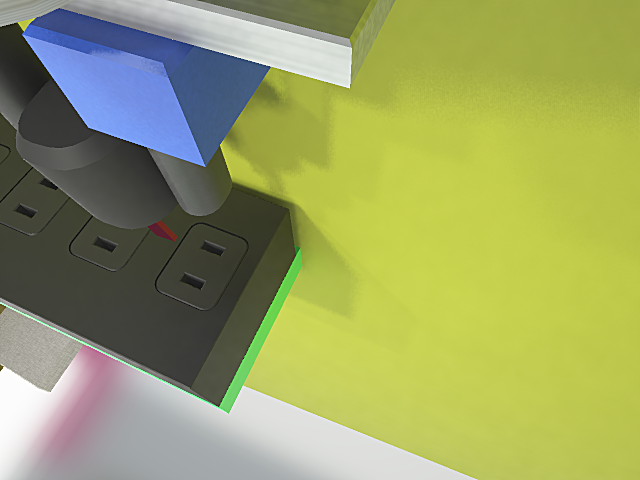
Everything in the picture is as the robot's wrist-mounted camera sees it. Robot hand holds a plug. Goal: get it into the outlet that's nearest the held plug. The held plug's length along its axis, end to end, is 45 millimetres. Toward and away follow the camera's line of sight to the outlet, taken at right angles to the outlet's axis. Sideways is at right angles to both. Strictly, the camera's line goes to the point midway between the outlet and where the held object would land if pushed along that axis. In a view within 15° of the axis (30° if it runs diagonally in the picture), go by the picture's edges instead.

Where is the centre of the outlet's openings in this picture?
[202, 264]
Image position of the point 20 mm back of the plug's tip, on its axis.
[141, 176]
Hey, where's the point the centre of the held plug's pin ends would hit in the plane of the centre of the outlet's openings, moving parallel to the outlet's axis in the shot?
[199, 252]
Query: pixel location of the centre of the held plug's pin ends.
[178, 217]
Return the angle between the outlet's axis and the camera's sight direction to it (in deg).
30°
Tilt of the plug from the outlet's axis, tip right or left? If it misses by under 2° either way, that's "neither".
Right
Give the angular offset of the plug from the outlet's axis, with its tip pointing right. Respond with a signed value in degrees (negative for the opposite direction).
8
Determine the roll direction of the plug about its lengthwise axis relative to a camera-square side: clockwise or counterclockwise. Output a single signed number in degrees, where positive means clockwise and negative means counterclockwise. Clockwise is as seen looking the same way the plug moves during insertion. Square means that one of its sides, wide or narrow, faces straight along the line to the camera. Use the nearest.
-25
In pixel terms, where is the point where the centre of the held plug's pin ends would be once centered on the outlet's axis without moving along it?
[182, 230]
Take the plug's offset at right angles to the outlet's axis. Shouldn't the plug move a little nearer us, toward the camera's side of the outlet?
Yes
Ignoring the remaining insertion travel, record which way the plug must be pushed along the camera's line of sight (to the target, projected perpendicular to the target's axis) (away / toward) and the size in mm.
Toward, 4 mm
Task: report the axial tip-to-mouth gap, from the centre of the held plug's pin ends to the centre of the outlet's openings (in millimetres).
22 mm
